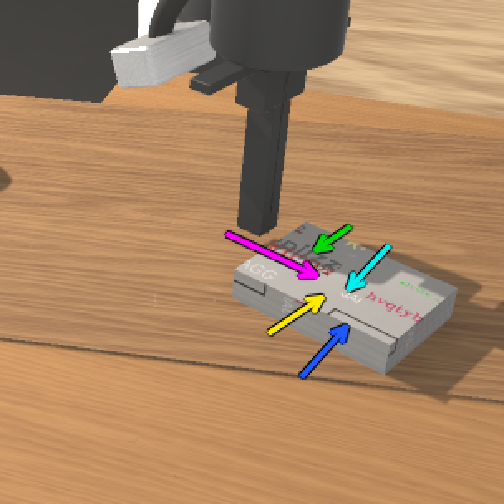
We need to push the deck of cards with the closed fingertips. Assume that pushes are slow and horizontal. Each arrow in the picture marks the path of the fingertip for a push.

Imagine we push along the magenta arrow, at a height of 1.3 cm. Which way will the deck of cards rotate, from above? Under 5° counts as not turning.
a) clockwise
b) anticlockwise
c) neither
c
